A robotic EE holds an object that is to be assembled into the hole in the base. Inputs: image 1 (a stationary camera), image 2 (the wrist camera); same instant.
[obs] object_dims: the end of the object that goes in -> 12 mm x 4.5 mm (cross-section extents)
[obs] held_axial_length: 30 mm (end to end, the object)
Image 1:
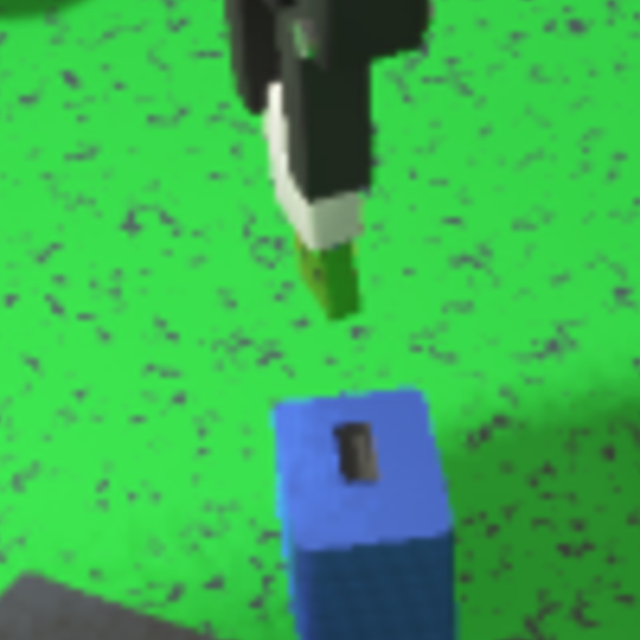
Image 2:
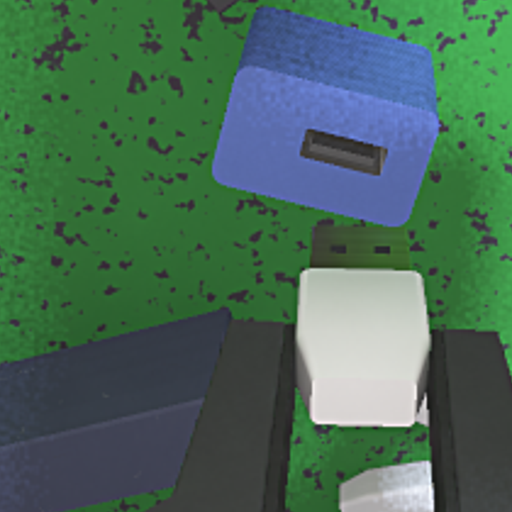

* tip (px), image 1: (331, 294)
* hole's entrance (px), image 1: (356, 452)
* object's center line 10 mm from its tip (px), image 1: (322, 231)
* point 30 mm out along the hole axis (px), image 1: (345, 268)
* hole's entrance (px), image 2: (343, 152)
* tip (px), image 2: (359, 240)
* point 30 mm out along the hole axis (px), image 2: (335, 274)
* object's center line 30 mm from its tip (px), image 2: (363, 399)
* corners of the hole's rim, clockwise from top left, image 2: (306, 127), (388, 148), (379, 176), (298, 156)
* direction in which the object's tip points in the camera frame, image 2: [0.02, -0.31, 0.95]
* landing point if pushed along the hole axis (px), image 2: (361, 145)
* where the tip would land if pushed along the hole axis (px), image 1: (340, 443)
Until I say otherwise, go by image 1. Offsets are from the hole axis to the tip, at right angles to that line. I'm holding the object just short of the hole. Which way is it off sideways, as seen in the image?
Left.
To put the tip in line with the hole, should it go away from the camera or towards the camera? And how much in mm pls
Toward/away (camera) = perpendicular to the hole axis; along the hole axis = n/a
towards, 2 mm
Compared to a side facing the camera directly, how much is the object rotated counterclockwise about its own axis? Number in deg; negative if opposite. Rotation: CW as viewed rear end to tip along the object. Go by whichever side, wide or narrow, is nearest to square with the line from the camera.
15
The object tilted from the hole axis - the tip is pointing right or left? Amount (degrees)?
right, 4°
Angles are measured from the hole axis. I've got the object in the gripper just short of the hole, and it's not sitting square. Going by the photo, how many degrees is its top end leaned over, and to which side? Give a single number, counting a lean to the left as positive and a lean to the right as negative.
4°
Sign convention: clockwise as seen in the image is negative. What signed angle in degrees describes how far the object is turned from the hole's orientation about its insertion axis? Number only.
14
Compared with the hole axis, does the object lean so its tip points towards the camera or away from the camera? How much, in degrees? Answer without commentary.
towards, 1°
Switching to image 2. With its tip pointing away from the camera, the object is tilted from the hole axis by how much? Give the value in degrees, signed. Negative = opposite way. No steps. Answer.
3
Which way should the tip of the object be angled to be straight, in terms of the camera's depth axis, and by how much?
Toward the camera, 3°
